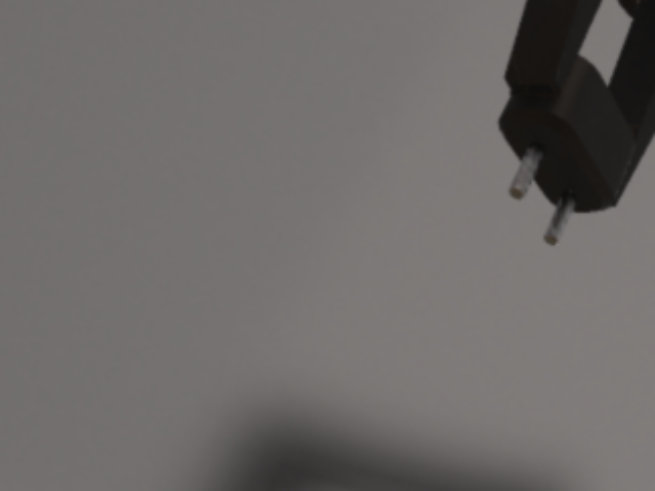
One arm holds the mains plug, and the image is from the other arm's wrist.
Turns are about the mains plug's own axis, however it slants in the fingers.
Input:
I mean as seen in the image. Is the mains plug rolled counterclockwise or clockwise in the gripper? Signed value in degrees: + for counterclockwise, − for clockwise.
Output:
6
